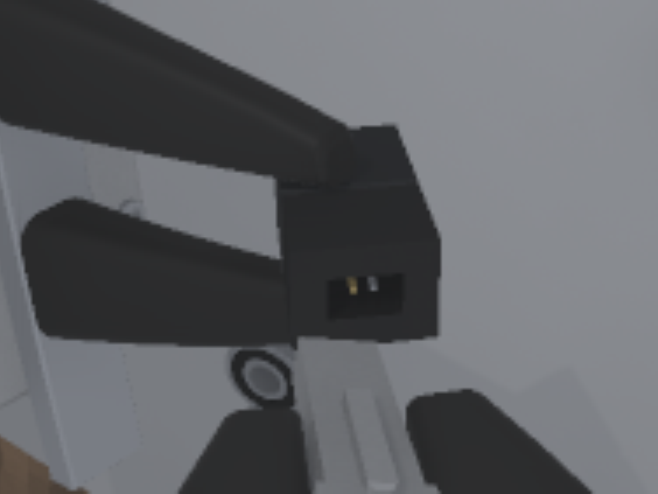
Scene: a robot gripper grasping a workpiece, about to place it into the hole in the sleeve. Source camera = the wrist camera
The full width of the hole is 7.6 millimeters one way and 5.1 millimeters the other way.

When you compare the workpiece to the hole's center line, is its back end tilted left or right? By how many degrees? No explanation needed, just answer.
2 degrees right

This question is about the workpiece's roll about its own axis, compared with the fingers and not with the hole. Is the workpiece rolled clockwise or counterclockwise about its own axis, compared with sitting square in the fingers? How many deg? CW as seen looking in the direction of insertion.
10 degrees clockwise

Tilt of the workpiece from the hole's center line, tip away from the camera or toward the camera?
away

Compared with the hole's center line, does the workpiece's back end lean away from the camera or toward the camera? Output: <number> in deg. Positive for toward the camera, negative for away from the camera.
10

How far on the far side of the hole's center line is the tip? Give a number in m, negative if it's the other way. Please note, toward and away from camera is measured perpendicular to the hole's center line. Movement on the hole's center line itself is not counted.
-0.001

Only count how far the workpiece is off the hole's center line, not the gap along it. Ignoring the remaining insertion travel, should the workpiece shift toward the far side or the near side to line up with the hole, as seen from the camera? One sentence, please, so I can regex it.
It should shift toward the far side.

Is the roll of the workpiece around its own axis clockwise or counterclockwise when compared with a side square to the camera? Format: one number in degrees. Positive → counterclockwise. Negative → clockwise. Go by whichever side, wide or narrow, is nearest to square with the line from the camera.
-20

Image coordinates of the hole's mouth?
(365, 297)

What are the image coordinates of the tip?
(333, 359)

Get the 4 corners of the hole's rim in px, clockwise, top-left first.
(327, 279), (403, 273), (403, 313), (327, 320)

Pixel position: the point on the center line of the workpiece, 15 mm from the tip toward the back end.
(353, 438)

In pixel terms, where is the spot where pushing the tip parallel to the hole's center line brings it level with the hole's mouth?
(323, 298)
